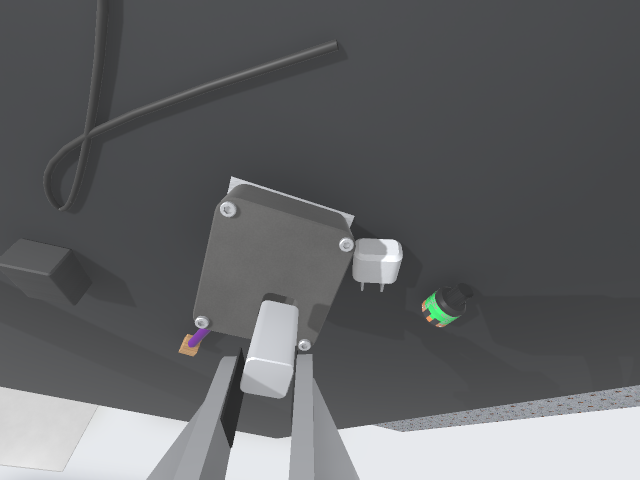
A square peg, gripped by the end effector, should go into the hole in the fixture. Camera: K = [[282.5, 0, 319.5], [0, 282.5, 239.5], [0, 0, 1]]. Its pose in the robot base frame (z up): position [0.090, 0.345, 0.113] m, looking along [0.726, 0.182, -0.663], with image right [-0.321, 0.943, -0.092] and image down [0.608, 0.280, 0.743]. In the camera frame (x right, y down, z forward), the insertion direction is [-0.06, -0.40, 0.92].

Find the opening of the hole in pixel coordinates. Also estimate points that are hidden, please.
(277, 309)
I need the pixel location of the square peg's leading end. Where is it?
(277, 317)
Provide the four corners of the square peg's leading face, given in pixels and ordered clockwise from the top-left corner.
(262, 298), (300, 306), (291, 335), (255, 328)
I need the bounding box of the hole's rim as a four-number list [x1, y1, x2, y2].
[257, 292, 298, 325]
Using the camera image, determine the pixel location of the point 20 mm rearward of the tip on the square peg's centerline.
(271, 353)
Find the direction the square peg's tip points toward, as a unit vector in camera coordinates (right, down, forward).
[-0.03, -0.39, 0.92]
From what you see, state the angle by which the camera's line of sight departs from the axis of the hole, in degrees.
37.3°
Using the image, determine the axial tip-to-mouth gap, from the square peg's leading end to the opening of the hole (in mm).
20.2 mm
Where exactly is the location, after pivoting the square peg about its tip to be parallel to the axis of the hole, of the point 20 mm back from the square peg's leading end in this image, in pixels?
(273, 354)
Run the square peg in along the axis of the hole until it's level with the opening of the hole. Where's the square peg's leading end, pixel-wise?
(280, 290)
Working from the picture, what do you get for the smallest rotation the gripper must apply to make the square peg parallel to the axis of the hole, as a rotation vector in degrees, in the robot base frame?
[-2, 0, -1]
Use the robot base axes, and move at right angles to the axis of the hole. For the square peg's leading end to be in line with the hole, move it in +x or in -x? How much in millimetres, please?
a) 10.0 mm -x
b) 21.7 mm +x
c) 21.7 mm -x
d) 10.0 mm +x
d
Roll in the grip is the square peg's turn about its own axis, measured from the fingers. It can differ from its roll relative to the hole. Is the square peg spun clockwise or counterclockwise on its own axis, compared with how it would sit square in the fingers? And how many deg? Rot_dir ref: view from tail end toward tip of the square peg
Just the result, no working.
Clockwise, 16.9°
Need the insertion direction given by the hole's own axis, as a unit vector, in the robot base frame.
[0.44, 0.00, -0.90]
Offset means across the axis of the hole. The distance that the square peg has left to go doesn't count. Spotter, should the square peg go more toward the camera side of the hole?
No
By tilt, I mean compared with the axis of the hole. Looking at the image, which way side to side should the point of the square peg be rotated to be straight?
Left
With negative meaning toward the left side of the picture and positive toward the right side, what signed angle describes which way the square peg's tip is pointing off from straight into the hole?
+1.9°
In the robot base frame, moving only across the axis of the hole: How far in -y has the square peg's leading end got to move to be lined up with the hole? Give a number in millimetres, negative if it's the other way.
-1.7
